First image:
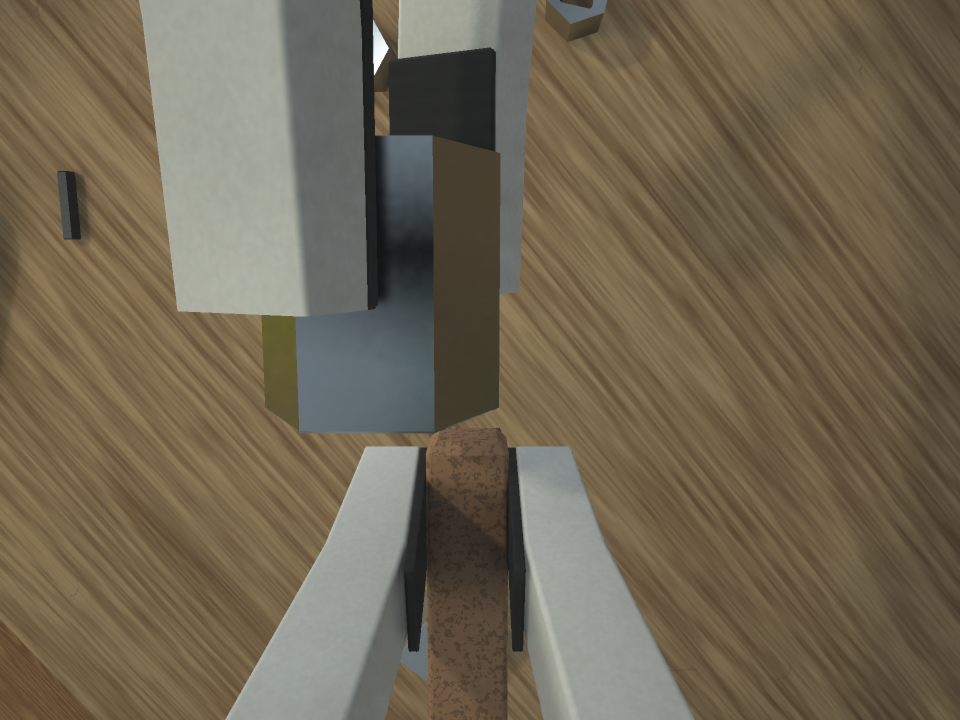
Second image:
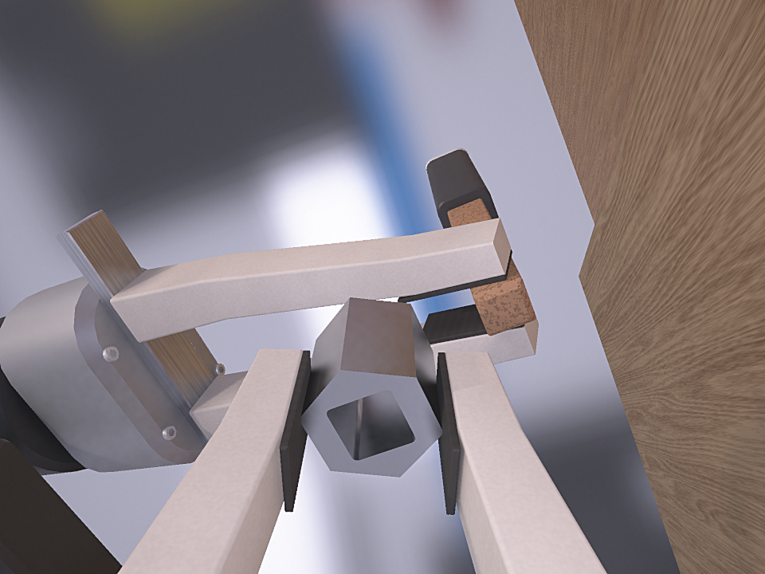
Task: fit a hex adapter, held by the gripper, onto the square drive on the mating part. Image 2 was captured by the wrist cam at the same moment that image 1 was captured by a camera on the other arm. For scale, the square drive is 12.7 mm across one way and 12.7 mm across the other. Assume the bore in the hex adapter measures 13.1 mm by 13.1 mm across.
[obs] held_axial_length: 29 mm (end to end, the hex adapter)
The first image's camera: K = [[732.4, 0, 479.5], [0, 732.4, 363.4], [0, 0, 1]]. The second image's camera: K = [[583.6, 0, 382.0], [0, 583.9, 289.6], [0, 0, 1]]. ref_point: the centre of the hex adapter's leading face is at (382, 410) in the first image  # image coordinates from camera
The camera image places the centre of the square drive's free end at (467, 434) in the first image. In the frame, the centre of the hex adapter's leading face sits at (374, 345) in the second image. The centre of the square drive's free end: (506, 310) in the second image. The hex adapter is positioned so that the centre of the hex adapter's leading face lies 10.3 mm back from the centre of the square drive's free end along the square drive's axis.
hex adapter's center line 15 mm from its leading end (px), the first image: (379, 280)
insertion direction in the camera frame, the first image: [0.00, 0.99, 0.14]
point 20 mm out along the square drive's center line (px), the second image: (523, 354)
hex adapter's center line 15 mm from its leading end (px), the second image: (373, 382)
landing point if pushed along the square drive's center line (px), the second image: (375, 323)
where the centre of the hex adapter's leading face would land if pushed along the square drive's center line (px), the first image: (383, 495)

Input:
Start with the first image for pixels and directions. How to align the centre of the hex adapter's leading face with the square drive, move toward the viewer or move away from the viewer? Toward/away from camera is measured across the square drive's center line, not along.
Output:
away

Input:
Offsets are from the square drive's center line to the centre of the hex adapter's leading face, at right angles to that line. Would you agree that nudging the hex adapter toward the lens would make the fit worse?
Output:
Yes

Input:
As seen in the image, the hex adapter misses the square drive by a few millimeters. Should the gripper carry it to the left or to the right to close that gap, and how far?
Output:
To the right, 11.5 mm

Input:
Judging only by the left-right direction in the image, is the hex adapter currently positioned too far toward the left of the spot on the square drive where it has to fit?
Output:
Yes

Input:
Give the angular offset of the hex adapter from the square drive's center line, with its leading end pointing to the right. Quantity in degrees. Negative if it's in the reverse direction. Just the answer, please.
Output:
0
